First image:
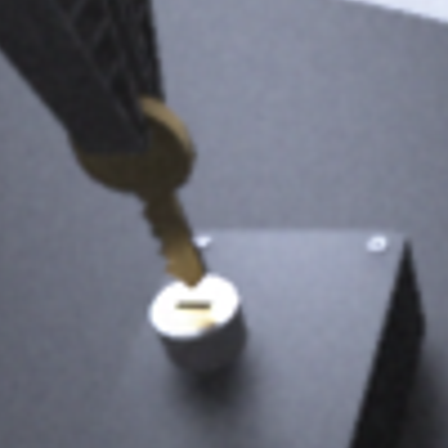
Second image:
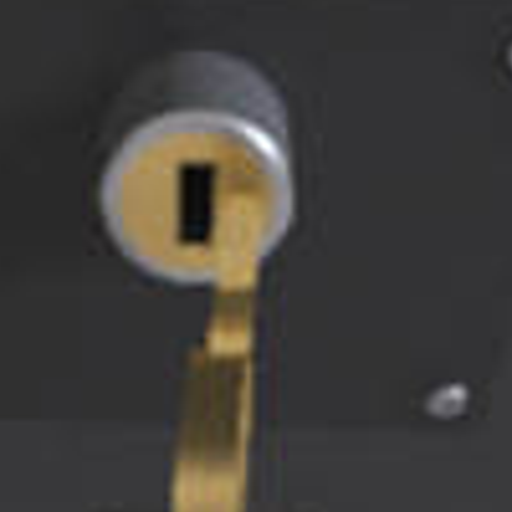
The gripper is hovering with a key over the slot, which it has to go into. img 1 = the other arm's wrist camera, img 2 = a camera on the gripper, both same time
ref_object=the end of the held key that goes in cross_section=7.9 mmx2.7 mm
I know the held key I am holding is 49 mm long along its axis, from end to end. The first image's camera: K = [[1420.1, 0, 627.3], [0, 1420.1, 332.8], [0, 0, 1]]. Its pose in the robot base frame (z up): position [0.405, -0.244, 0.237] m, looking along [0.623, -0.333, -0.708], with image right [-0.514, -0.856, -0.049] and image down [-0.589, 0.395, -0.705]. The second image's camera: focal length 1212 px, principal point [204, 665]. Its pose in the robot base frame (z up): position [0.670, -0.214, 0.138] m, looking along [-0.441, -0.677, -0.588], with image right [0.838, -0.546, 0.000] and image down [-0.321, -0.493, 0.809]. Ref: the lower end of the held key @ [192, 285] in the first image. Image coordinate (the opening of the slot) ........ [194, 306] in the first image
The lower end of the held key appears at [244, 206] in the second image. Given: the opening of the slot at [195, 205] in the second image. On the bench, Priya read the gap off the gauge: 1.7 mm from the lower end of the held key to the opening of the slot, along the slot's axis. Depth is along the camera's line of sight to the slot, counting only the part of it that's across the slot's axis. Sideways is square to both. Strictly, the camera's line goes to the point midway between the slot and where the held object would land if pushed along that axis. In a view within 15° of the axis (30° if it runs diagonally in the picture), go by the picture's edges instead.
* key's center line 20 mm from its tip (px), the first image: [162, 216]
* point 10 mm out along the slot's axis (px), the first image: [180, 269]
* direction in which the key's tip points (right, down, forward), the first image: [0.06, 0.65, 0.76]
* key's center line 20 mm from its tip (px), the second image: [229, 352]
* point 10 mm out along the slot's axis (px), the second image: [195, 273]
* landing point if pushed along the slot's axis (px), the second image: [243, 195]
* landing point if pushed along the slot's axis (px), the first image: [194, 291]
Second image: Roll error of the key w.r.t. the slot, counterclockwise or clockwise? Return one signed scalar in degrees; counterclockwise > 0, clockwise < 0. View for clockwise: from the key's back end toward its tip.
+2
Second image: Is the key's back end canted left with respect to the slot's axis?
yes
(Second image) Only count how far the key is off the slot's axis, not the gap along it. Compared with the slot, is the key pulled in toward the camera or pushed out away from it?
Pulled in
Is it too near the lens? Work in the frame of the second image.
Yes
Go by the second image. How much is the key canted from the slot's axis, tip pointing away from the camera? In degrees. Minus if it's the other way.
0
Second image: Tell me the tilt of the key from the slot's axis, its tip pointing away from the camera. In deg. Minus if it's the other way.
0
